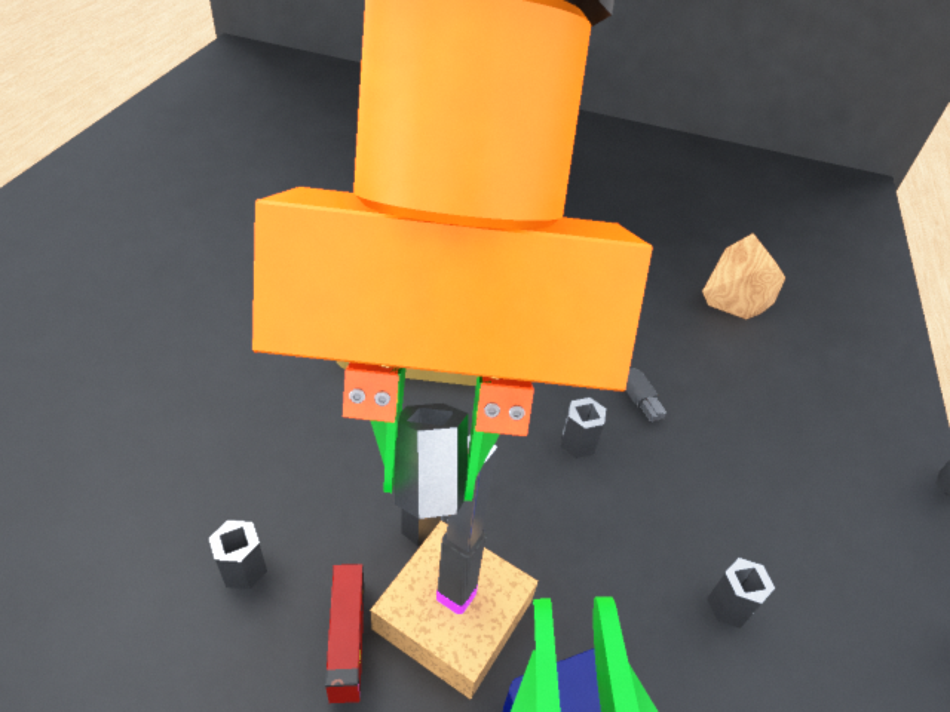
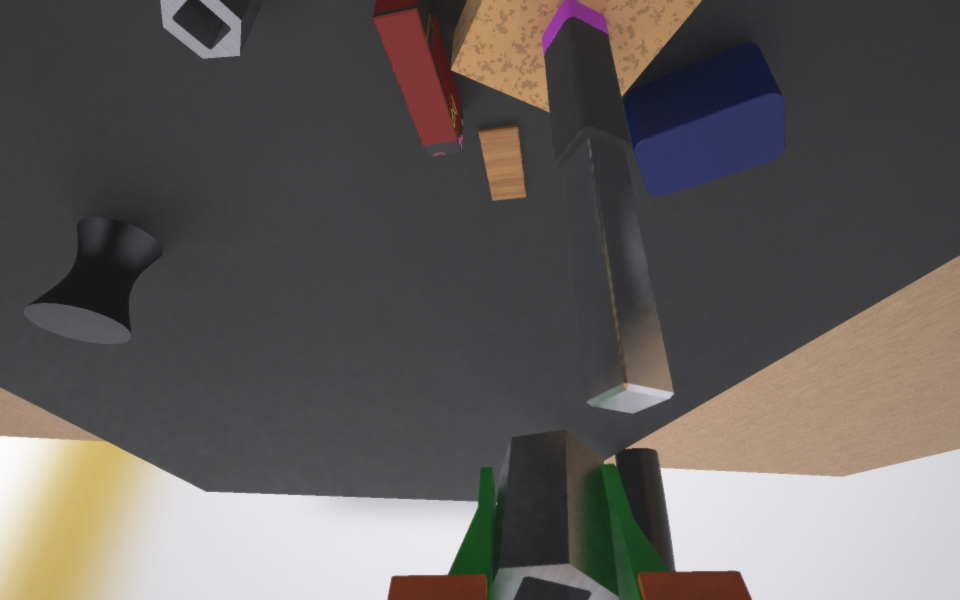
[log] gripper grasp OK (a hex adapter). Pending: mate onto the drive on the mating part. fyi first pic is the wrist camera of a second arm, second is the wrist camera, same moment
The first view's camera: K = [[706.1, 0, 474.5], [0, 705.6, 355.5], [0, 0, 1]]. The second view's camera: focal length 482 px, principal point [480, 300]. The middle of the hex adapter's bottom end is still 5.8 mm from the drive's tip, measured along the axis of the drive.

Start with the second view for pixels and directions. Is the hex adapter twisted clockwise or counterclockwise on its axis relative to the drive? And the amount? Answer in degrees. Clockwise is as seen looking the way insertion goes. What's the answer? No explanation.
16° counterclockwise
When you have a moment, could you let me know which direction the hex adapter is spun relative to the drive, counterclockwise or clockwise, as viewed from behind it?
Counterclockwise
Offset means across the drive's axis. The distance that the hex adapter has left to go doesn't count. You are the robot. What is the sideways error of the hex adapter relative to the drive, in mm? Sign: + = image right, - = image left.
-18.7 mm
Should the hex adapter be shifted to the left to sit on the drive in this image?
No
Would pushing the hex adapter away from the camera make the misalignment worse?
Yes
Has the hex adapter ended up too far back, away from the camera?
Yes
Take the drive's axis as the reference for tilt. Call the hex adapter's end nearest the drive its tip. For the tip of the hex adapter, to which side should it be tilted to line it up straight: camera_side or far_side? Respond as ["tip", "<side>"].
["tip", "camera_side"]
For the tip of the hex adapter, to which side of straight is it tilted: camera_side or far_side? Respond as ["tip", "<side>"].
["tip", "far_side"]
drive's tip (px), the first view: [475, 447]
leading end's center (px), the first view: [431, 501]
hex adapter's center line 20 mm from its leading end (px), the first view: [431, 450]
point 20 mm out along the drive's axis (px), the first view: [480, 415]
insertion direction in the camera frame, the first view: [-0.08, 0.69, 0.72]
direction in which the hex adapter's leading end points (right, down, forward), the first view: [-0.01, 0.95, 0.30]
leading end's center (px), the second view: [550, 464]
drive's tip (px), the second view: [629, 402]
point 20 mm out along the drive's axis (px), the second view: [646, 509]
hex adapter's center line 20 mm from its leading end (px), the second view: [549, 539]
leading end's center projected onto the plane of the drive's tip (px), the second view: [548, 441]
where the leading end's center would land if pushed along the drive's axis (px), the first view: [430, 509]
